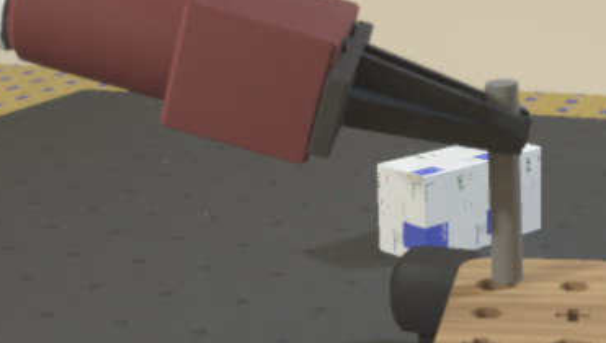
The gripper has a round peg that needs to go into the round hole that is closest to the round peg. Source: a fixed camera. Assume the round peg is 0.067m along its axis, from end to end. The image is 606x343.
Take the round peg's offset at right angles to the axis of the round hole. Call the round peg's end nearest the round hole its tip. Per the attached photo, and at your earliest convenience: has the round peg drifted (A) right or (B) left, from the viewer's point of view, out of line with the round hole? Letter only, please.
A
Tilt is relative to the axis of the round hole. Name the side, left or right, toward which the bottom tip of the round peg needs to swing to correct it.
left
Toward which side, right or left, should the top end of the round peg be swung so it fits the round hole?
right
